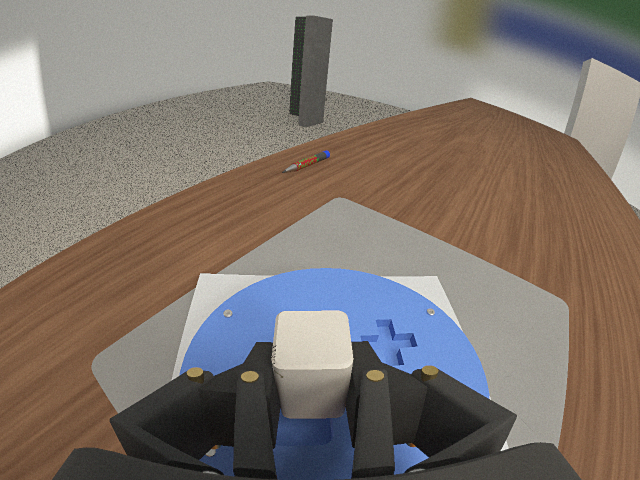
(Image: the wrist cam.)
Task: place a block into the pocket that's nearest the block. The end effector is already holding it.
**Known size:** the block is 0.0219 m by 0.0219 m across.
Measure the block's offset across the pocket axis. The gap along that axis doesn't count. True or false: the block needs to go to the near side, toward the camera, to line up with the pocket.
True

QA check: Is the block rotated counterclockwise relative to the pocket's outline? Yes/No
No

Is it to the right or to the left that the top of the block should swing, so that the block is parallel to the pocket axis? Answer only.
right

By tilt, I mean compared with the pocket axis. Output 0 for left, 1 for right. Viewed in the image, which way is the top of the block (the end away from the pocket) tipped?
0

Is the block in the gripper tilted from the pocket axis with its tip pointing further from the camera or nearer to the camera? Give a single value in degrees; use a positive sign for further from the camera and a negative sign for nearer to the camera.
-4

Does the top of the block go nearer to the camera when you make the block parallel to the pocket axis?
yes

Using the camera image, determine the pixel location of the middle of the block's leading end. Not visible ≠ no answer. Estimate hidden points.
(312, 392)

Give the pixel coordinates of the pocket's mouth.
(299, 416)

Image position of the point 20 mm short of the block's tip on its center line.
(312, 362)

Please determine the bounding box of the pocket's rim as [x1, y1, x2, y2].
[267, 387, 334, 445]

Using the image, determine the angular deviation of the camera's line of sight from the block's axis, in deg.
30

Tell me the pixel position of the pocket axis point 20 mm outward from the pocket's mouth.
(301, 396)

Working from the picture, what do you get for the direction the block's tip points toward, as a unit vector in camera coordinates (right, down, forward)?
[-0.01, 0.85, 0.53]

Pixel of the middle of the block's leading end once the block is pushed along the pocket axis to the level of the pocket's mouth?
(310, 408)

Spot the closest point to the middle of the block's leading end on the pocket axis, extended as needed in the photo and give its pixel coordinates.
(301, 401)

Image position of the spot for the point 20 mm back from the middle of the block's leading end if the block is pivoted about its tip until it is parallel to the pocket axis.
(316, 366)

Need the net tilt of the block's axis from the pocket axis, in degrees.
6
